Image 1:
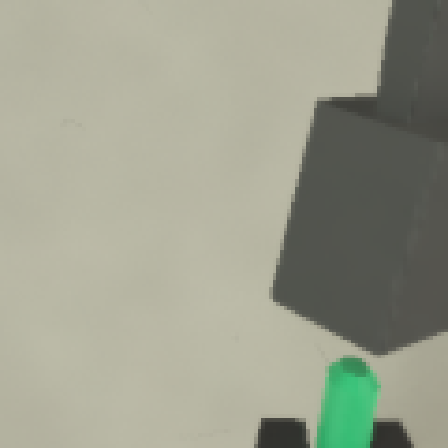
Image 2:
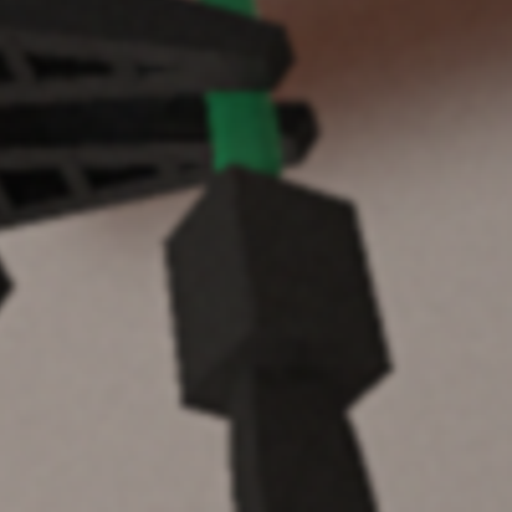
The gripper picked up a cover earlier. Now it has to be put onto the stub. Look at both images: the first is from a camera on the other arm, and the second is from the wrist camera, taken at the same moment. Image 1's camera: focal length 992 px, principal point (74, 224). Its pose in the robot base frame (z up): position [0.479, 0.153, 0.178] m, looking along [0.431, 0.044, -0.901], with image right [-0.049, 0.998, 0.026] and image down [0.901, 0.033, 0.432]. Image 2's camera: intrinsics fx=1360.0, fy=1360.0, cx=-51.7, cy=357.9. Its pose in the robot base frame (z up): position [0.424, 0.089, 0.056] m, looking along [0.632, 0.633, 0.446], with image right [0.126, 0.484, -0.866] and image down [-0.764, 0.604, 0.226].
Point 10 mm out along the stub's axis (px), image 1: (368, 282)
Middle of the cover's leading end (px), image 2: (257, 222)
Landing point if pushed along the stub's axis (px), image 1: (355, 366)
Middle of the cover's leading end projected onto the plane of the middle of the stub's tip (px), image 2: (251, 183)
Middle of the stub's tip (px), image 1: (354, 366)
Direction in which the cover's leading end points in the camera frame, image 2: [0.01, -0.80, 0.60]
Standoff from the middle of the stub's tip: 6.4 mm
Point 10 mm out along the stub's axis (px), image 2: (260, 245)
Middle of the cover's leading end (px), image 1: (364, 312)
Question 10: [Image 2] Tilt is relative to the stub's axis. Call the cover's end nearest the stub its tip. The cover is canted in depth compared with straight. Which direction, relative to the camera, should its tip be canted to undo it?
Away from the camera
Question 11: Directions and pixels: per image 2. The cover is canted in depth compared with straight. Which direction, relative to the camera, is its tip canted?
Toward the camera
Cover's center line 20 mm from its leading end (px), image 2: (282, 373)
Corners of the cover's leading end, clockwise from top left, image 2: (227, 158), (360, 200), (283, 281), (158, 244)
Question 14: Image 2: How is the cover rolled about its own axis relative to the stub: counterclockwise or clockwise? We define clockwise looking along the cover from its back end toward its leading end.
Clockwise
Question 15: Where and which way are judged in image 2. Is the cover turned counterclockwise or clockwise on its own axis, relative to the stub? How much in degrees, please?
43° clockwise
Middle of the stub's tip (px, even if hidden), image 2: (251, 182)
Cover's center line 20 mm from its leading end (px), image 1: (415, 132)
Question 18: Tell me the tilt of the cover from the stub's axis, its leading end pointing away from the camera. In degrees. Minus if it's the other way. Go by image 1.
-2
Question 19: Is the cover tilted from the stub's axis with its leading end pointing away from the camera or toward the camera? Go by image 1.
Toward
